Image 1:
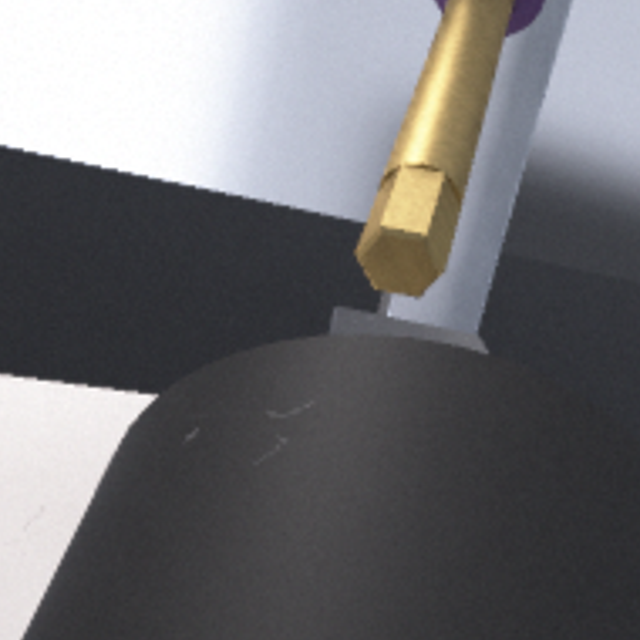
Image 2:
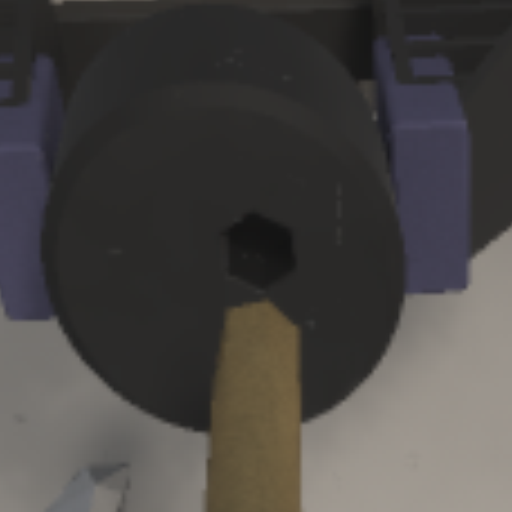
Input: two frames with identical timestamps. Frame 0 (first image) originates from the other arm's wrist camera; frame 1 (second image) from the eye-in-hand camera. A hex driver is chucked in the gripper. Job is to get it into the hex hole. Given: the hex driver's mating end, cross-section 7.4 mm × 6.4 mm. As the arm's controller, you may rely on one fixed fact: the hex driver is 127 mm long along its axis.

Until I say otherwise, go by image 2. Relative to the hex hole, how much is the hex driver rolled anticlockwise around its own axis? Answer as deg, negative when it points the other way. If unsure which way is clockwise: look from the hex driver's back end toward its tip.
-20
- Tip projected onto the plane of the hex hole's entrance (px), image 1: (341, 485)
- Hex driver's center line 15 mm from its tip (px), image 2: (256, 416)
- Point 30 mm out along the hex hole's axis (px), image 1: (411, 257)
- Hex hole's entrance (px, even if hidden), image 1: (347, 514)

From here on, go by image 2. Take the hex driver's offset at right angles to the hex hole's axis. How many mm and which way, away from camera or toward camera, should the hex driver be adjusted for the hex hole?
2.7 mm away from the camera.

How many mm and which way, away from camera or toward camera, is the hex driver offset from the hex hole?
2.7 mm toward the camera.
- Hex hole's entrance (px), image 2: (258, 253)
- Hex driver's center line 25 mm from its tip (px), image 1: (444, 120)
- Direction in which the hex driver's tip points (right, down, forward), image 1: [-0.06, 0.66, -0.75]
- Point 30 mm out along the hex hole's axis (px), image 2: (263, 390)
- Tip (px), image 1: (399, 265)
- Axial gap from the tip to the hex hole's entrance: 24.8 mm

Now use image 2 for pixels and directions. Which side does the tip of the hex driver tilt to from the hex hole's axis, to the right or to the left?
Right

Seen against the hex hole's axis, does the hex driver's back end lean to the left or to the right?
Left
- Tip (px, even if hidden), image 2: (258, 335)
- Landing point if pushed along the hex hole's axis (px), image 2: (255, 227)

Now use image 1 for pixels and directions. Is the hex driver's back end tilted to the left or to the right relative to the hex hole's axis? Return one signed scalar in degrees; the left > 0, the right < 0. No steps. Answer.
-1

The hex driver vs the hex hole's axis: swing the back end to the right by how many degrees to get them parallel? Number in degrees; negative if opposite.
-1

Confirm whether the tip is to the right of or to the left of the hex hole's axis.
Left

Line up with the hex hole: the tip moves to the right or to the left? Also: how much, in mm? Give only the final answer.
Right, 0.8 mm

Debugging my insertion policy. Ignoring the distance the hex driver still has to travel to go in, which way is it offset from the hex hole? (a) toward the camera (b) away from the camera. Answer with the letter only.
a

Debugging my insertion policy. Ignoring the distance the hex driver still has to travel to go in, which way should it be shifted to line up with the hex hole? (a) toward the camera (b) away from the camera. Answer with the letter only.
b
